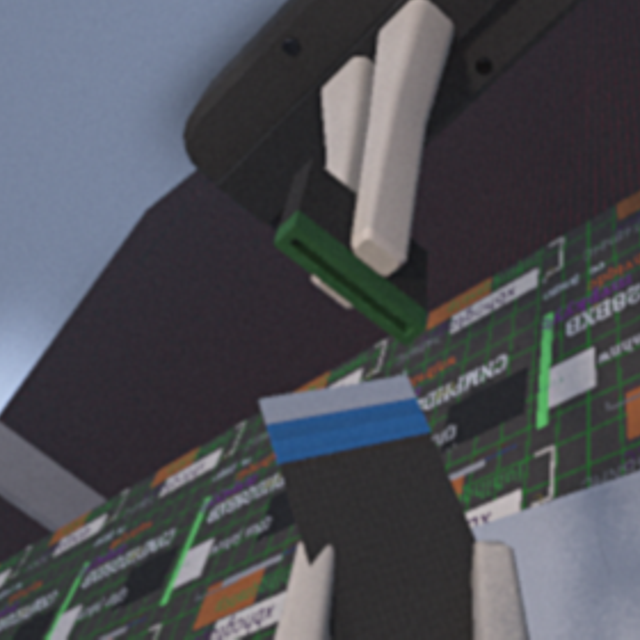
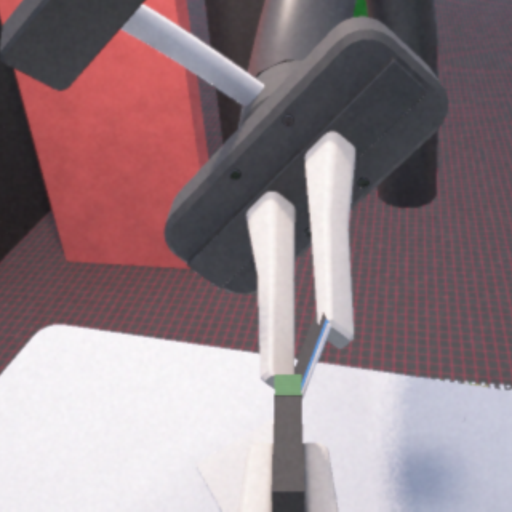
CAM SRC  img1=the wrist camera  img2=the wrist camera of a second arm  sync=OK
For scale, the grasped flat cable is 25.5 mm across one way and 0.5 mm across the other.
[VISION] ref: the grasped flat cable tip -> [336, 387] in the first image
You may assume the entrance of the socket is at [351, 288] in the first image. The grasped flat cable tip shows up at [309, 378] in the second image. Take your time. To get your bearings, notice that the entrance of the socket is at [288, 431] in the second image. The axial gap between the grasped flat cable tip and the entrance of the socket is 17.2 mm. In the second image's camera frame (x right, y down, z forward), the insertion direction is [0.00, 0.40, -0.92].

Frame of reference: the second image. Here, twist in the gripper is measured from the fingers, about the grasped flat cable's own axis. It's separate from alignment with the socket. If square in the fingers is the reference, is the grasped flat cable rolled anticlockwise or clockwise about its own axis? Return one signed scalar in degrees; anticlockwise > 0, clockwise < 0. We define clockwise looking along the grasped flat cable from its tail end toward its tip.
-24.7
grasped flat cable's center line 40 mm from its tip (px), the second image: [304, 346]

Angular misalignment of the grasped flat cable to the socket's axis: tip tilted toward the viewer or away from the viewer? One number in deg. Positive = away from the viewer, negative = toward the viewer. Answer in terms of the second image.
-32.7

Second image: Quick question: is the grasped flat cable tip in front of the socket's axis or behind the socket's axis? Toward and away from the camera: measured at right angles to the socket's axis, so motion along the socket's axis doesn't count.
behind

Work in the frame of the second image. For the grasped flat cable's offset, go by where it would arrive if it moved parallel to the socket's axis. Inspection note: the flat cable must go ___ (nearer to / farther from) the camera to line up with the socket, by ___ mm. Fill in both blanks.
Nearer to, 4 mm

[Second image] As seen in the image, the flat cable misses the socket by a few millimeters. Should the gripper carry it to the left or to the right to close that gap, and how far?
To the left, 5 mm

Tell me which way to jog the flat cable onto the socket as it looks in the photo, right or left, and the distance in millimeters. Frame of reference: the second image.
Left, 5 millimeters
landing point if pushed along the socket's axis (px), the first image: [347, 317]
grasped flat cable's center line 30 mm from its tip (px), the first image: [409, 587]

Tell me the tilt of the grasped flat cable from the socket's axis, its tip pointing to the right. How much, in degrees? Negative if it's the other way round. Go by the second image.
1.1
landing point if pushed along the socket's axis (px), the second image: [312, 443]
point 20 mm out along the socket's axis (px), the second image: [288, 358]

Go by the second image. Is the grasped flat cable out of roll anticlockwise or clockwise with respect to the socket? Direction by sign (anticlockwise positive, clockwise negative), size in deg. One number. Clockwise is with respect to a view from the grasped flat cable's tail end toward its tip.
22.3
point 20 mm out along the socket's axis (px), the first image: [340, 369]

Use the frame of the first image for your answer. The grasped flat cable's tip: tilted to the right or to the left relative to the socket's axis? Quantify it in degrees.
left, 26.5°

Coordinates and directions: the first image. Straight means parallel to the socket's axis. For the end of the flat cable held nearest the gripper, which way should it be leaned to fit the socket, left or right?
left
